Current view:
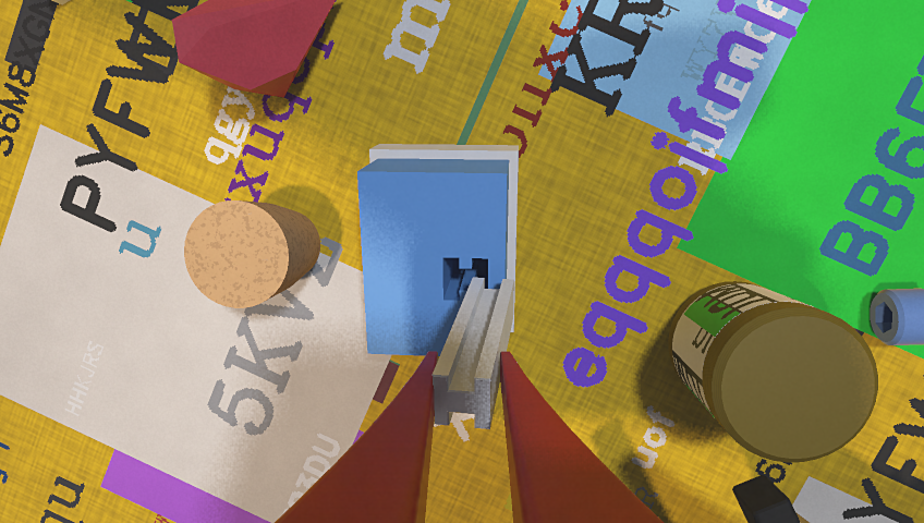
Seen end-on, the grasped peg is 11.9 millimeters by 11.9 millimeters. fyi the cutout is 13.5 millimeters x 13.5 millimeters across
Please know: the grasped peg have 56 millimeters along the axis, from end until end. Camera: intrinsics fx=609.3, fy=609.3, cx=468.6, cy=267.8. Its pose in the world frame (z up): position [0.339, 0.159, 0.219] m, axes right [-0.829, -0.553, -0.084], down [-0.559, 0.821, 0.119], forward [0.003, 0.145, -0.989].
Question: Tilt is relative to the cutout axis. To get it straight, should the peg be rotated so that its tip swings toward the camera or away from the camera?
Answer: Away from the camera

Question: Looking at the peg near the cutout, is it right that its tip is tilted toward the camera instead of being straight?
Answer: Yes

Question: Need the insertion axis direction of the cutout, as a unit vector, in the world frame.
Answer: [0.11, -0.17, -0.98]

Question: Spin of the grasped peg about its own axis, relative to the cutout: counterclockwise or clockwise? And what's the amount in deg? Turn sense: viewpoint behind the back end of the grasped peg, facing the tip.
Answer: 0°

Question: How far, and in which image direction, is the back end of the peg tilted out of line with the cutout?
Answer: 4° to the left

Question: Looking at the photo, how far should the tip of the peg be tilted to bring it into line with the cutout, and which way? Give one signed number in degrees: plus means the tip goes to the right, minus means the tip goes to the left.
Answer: -4°

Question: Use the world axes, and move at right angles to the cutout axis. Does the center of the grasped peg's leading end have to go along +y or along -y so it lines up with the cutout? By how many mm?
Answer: +y, 2.6 mm

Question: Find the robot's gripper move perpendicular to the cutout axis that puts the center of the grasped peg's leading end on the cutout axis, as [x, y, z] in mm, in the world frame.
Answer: [8.7, 2.6, 0.5]

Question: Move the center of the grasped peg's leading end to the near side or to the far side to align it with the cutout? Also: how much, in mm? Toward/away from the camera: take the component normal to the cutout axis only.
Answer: Near side, 0.9 mm

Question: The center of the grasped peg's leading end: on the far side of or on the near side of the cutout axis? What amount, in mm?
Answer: Far side, 0.9 mm

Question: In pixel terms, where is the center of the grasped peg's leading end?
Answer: (493,297)

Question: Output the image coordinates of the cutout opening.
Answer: (465,279)

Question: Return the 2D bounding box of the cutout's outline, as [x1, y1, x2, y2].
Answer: [442, 257, 488, 301]

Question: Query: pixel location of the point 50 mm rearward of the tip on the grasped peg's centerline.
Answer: (465,388)

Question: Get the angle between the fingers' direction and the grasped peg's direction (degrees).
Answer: 9°

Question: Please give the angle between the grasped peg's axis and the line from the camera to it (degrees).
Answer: 24°

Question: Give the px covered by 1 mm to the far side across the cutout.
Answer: 3.1

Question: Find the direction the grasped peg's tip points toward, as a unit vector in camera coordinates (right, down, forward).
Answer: [0.15, -0.34, 0.93]

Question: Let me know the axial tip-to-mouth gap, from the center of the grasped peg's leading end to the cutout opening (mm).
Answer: 7.3 mm

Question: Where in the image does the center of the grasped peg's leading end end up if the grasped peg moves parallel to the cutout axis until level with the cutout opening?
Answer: (494,288)

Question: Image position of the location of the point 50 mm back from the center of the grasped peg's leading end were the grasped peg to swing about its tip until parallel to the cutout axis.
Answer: (482,381)

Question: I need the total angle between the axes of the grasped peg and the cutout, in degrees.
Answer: 4°
